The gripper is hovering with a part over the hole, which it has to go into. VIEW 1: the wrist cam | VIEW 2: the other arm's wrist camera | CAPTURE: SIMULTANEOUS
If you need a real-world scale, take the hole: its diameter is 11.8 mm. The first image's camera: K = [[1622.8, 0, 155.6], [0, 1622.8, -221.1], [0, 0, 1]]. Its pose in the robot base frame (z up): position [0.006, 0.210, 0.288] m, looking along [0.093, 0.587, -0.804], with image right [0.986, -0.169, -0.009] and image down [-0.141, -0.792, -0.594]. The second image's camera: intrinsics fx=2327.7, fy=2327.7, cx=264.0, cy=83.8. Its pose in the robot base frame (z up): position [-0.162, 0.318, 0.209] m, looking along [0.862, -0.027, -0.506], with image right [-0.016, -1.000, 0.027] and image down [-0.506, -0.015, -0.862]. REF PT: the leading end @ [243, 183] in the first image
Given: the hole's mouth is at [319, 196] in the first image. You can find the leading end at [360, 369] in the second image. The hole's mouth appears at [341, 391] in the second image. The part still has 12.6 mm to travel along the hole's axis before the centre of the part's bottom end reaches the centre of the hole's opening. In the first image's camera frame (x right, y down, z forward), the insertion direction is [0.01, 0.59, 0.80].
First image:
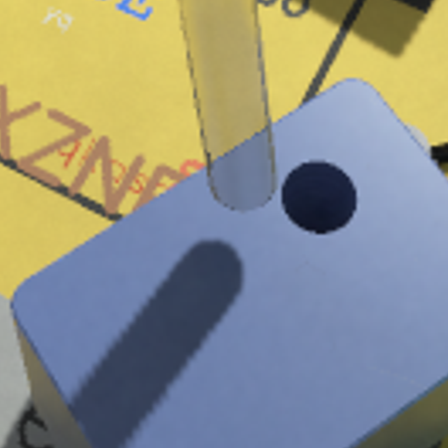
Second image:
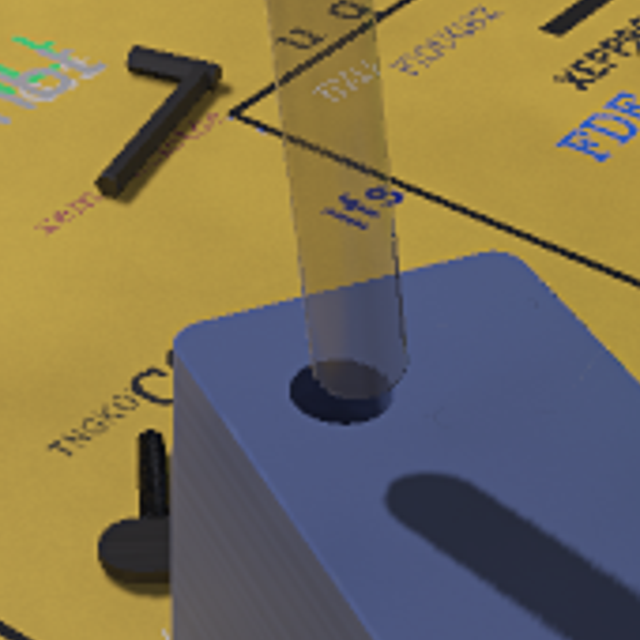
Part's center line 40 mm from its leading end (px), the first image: [221, 28]
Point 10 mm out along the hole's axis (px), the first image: [324, 171]
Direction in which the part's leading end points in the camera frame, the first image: [0.11, 0.68, 0.72]
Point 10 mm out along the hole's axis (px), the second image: [345, 318]
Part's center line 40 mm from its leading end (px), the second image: [325, 55]
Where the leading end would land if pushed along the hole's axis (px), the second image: [354, 464]
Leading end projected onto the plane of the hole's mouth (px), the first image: [240, 215]

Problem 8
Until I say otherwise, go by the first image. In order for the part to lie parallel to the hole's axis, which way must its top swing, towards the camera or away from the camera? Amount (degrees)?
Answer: Towards, 6°

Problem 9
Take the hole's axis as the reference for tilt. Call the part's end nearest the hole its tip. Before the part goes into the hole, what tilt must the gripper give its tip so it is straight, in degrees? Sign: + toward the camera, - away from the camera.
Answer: -6°

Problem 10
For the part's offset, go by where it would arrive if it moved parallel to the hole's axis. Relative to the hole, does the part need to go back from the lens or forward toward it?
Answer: Back from the lens, 5 mm.

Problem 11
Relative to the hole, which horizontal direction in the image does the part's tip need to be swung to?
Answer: Left
